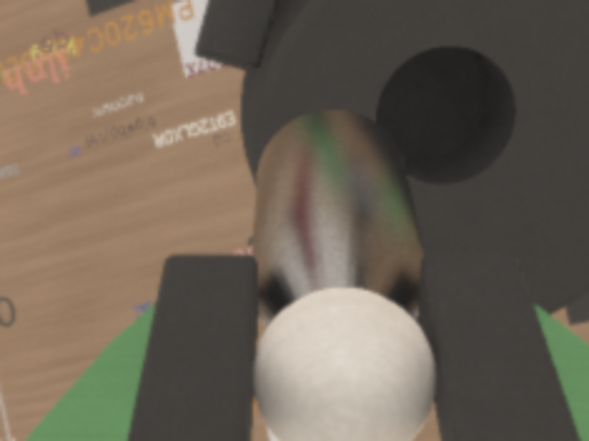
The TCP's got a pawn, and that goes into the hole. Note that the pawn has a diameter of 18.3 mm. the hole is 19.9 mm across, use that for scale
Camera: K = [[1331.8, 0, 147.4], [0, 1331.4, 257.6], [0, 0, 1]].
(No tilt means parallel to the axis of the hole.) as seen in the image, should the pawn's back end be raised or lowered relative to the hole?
it should be raised.

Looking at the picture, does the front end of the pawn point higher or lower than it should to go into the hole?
higher

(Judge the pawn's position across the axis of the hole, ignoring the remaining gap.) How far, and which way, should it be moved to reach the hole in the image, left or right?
19.7 mm right

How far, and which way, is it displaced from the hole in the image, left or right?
19.7 mm left

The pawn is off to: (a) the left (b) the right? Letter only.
a

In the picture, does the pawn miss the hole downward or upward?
It misses downward in the picture.

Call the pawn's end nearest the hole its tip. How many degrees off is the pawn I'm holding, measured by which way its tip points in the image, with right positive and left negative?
6°

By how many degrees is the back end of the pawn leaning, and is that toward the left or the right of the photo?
6°, toward the left.

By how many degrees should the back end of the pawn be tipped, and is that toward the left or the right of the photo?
6°, toward the right.
